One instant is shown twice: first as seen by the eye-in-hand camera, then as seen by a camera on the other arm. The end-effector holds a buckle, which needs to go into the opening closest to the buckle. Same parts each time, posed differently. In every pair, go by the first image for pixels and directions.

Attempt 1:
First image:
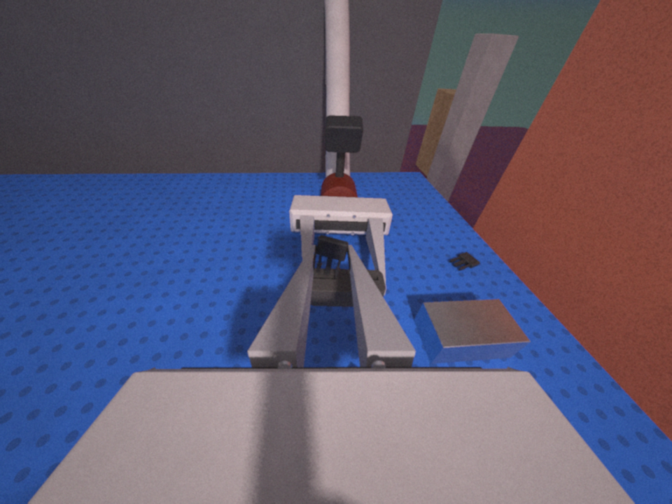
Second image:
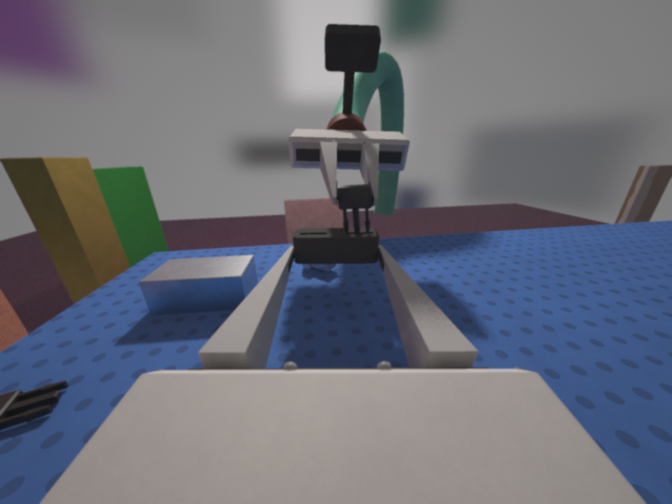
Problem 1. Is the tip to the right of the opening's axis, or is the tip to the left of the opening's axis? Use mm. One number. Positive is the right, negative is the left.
1.7

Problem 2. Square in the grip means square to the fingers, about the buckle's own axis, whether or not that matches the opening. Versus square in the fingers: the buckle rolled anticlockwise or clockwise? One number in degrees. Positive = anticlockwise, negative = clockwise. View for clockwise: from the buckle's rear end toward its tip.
-15

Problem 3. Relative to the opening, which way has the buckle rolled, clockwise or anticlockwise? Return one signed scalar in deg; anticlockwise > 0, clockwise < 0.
-16
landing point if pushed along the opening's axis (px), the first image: [327, 275]
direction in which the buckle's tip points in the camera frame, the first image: [-0.16, 0.82, 0.54]

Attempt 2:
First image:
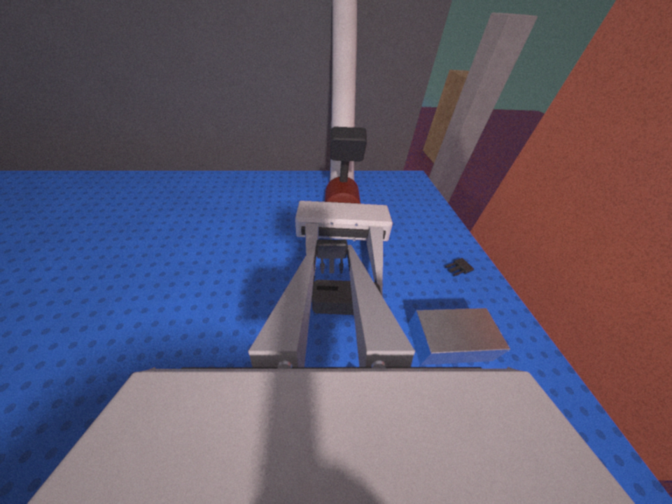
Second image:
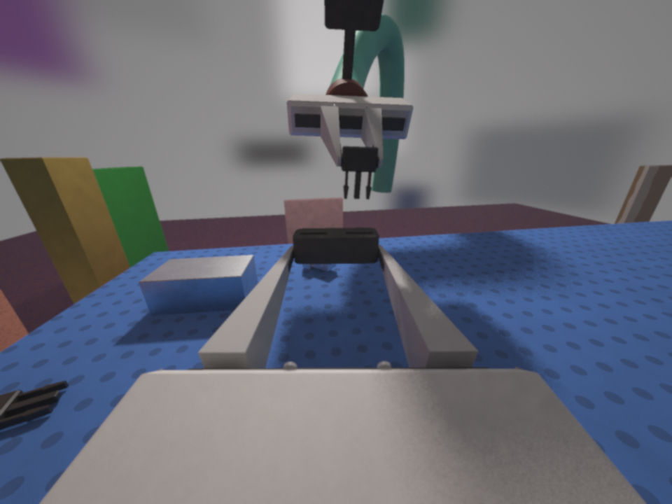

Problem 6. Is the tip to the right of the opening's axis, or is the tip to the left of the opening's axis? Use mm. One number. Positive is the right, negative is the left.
2.9

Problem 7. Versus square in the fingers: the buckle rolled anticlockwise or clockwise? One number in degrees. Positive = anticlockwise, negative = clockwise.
0

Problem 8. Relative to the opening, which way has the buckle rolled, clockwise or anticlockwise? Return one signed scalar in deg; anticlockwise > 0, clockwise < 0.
1
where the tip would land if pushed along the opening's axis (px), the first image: [330, 289]
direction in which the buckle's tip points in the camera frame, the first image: [0.00, 0.73, 0.69]

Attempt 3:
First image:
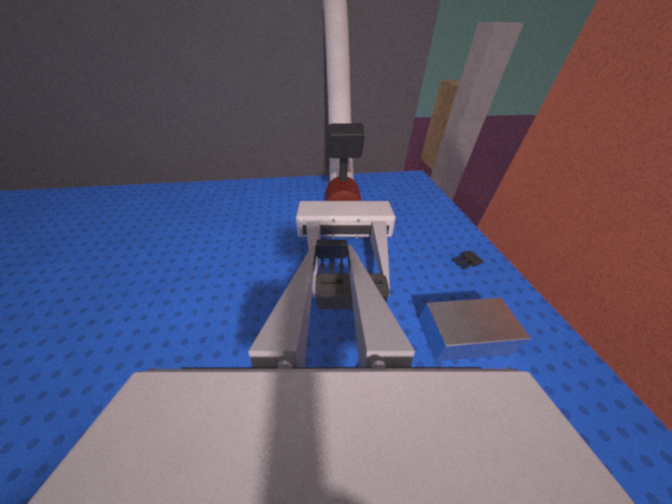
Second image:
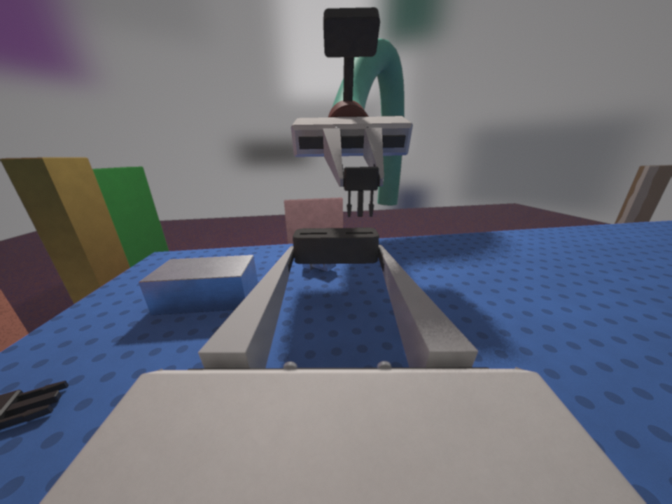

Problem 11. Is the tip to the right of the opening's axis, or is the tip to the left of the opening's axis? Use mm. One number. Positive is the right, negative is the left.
0.0

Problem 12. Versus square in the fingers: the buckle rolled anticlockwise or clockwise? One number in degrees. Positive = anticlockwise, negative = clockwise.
0

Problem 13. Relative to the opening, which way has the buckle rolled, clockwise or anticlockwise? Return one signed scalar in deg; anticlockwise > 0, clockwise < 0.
0
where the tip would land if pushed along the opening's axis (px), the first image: [331, 281]
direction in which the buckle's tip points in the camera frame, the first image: [0.00, 0.73, 0.69]

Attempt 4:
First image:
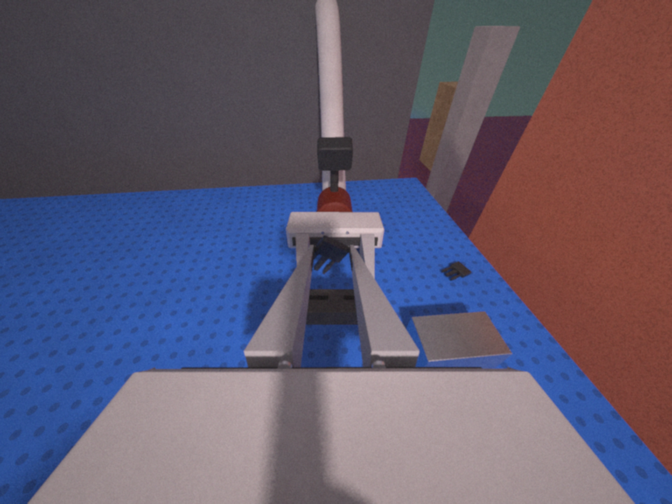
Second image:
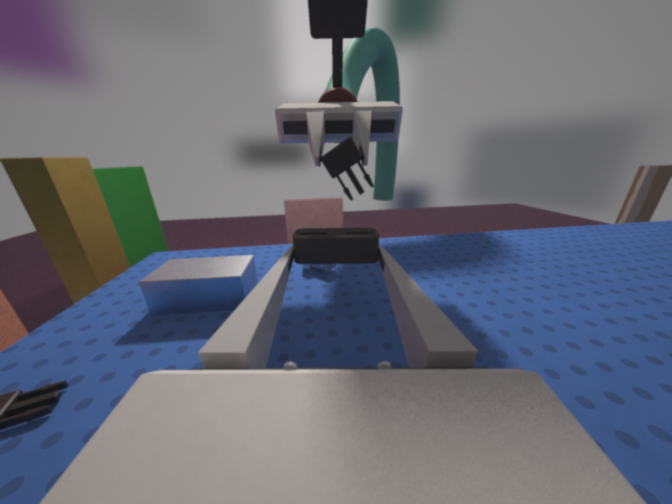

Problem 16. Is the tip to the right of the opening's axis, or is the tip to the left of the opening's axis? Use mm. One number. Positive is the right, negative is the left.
0.5

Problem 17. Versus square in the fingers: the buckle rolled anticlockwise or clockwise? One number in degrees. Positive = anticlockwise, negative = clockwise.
0

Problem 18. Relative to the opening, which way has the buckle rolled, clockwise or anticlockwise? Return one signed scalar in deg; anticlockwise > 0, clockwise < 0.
0
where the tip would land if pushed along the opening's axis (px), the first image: [316, 291]
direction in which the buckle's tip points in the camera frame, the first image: [-0.53, 0.61, 0.58]
